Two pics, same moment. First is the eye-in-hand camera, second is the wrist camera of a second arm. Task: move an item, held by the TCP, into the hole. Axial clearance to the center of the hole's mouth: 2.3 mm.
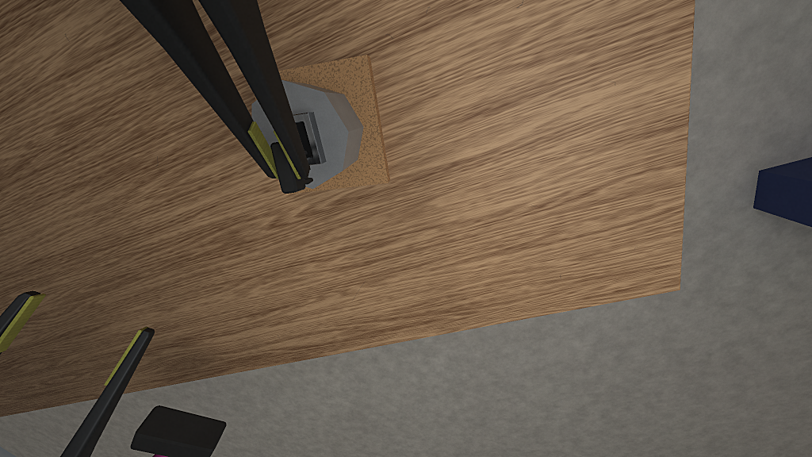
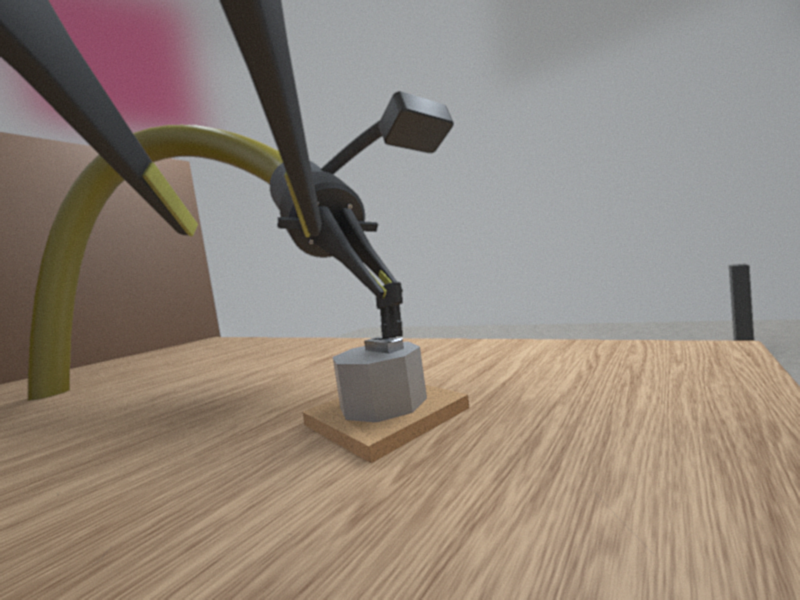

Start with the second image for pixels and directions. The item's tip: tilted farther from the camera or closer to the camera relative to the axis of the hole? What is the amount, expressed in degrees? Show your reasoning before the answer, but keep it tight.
If it were straight, the item would be seen about 80° from end-on
It's seen about 94° from end-on
Its back end leans 94 - 80 = 14° farther from the camera, so its tip points closer to the camera
=> 14° closer

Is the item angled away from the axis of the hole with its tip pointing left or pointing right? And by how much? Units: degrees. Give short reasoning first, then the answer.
Tip at [392, 338]
30 mm back along its center line: [388, 297]
If it were straight, that would be at [386, 296]
The difference has a component of 2.4 px right
At about 1.39 px/mm, that's 2.4 / 1.39 = 1.7 mm
Its back end leans asin(1.7 / 30) = 3° that way, so its tip points left
=> 3° left

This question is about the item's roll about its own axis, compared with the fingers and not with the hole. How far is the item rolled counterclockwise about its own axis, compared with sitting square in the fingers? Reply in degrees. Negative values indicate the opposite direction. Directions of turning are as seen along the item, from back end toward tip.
8

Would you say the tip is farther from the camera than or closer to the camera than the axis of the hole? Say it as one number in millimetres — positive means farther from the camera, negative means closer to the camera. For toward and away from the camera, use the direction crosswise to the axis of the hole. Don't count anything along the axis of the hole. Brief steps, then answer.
The second image: tip at [392, 338], hole at [382, 339]
The first image: tip at [306, 166], hole at [304, 140]
Let g be the gap along the axis, d the offset away from the second image's camera, and s the offset to the right in the second image
s ≈ 7.2 mm
In the second image it looks -0.2 mm out along the axis: 0.98 g + 0.18 d = -0.2
In the first image it looks 14.8 mm across the axis (down is positive): -0.73 d + 0.69 s = 14.8
Solving: g = 2.3 mm, d = -13.5 mm
=> -13.5

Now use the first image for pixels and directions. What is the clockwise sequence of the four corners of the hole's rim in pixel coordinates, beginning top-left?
[294, 122], [303, 120], [313, 158], [304, 159]

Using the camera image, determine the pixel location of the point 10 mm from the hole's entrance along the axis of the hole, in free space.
[296, 142]

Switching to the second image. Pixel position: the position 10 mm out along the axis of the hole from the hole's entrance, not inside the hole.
[380, 326]

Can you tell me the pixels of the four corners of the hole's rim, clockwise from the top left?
[370, 339], [377, 337], [394, 339], [388, 341]

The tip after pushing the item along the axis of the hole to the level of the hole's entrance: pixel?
[392, 341]

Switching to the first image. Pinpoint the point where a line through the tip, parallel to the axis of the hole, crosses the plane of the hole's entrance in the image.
[307, 166]

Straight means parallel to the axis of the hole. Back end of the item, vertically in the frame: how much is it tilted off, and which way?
7°, up
